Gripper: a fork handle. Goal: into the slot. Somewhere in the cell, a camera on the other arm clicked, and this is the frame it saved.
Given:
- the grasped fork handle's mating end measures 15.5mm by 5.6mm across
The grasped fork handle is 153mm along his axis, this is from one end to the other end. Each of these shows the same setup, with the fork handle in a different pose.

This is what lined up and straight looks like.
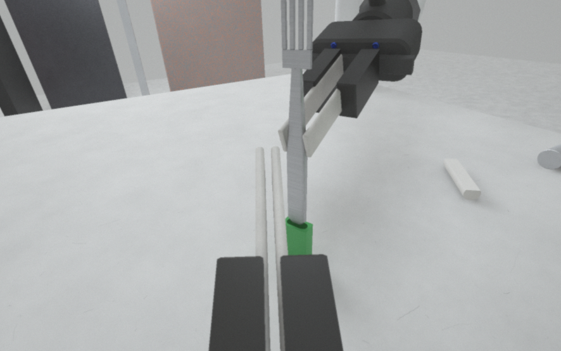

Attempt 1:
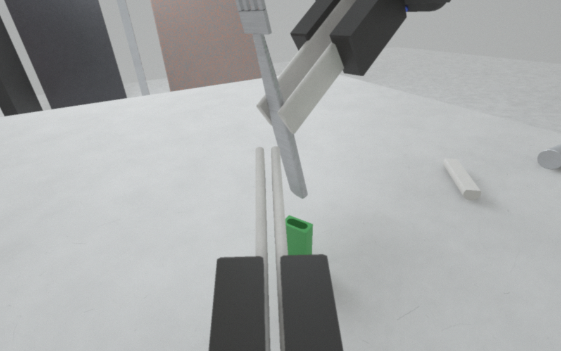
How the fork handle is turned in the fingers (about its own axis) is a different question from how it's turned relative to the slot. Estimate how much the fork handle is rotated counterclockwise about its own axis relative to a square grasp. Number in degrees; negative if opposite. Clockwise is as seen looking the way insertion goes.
0.0

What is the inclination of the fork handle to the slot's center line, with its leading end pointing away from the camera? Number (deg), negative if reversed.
12.6

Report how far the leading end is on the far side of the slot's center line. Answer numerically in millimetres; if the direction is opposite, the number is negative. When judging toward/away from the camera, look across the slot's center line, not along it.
-1

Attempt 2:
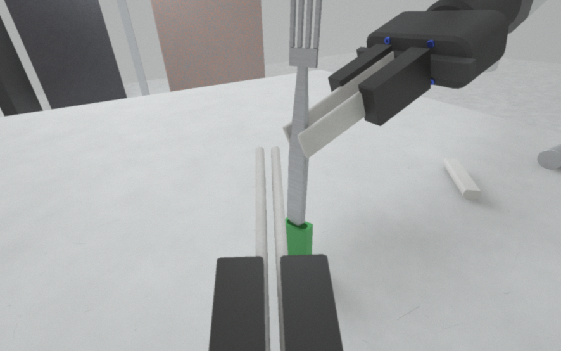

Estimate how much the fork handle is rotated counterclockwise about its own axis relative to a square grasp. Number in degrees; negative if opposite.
20.5

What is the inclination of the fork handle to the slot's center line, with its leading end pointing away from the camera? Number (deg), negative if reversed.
-1.0

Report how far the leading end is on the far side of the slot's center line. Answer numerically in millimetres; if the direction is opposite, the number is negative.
-2

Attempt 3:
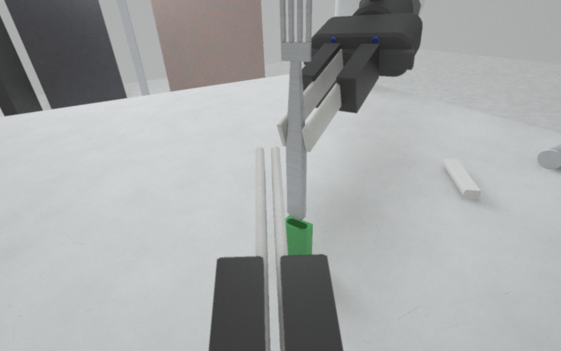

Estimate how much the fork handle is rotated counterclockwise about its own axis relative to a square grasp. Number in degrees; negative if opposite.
0.0

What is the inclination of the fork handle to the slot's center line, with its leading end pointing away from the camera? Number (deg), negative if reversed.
0.1

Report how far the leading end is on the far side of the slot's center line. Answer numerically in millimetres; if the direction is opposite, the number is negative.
0
